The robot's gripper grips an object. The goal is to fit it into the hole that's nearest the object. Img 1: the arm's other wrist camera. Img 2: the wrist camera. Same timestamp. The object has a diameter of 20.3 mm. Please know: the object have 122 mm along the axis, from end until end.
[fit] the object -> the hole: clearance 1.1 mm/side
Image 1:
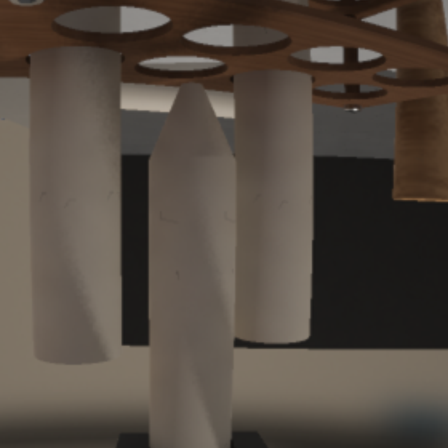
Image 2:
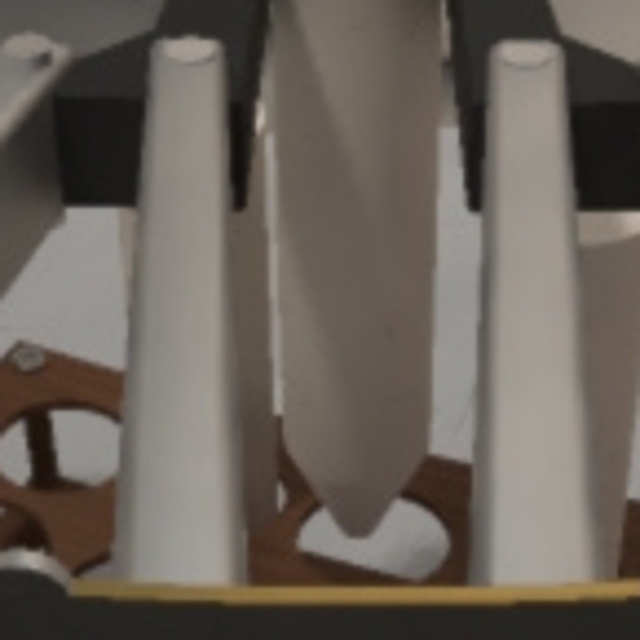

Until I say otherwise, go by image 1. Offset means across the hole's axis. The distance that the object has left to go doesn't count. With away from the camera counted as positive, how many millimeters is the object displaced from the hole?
-2.7 mm
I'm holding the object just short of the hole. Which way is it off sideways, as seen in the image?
Right.
